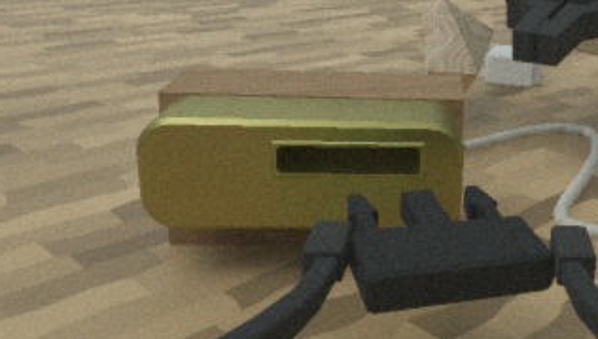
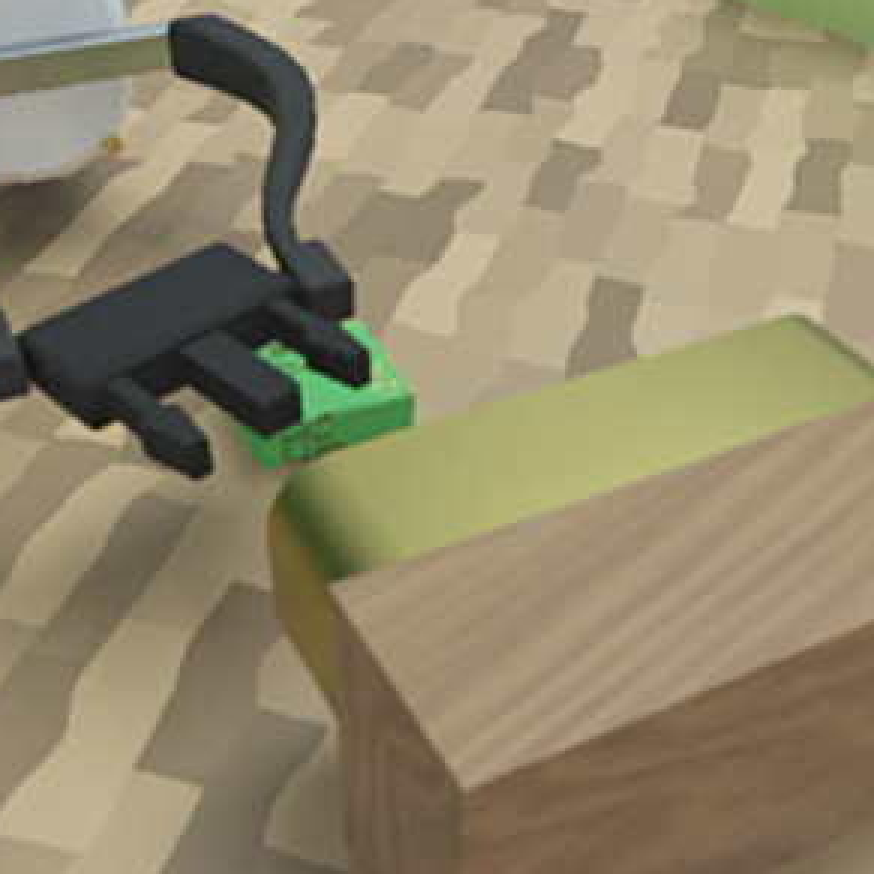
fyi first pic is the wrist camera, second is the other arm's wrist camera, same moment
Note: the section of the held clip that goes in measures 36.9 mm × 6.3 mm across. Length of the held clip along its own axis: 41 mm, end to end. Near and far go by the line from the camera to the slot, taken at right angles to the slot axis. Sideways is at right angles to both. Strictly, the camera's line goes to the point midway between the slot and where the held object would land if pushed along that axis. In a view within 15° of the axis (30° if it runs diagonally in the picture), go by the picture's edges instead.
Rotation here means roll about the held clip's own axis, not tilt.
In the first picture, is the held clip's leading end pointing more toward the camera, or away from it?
away
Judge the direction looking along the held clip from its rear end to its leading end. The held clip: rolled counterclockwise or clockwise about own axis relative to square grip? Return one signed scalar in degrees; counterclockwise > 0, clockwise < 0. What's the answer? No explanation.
-2.2
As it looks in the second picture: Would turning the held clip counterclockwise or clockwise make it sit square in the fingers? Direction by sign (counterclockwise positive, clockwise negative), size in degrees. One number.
-2.2
